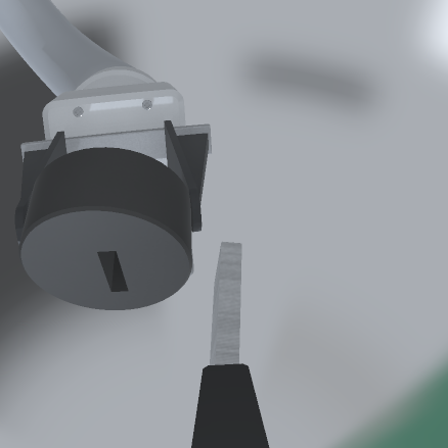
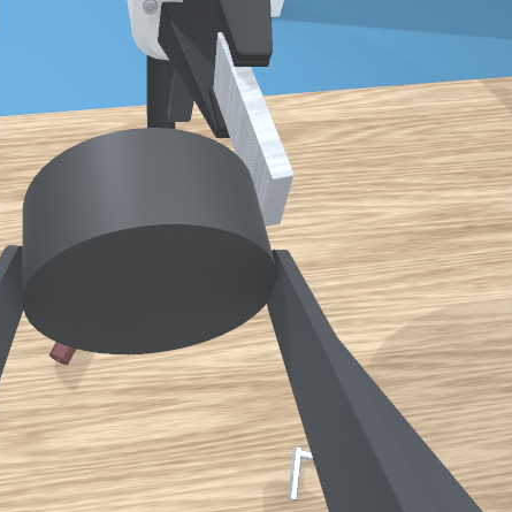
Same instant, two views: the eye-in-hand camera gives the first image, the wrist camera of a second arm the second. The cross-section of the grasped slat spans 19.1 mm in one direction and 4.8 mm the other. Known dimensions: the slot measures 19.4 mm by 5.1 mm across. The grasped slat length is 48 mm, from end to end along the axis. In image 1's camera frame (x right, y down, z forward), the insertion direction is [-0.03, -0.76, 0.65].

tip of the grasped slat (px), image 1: (227, 264)
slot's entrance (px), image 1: (113, 272)
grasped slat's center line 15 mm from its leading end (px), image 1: (225, 317)
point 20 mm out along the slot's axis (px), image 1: (108, 336)
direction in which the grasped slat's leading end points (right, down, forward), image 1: [0.06, -0.78, 0.62]
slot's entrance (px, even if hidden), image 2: (150, 201)
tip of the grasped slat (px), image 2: (276, 203)
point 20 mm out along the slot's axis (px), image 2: (140, 130)
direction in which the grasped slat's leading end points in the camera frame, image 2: [0.19, 0.86, -0.48]
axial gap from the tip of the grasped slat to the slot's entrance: 6.2 mm
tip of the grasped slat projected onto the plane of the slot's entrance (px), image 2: (283, 224)
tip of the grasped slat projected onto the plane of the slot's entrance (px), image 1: (225, 244)
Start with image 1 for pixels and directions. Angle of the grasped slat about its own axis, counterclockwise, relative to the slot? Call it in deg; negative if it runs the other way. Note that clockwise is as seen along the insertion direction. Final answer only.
-7
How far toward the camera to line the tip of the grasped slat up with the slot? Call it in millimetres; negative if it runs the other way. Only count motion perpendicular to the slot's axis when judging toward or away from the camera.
-13.5
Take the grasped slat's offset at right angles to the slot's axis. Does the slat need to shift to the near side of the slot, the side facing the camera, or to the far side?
far
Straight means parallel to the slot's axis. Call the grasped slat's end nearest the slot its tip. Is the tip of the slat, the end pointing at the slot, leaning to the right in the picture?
Yes
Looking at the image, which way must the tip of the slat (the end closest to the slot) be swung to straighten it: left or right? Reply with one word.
left
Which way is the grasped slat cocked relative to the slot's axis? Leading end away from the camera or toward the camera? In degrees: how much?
3° toward
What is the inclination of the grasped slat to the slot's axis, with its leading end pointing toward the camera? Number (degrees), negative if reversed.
3
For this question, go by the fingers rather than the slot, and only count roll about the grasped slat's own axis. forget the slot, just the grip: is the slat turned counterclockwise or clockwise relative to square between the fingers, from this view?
clockwise
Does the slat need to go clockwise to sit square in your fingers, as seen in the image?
No
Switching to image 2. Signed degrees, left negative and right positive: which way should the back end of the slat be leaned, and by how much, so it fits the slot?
+4°
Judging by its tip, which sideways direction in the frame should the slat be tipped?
Left
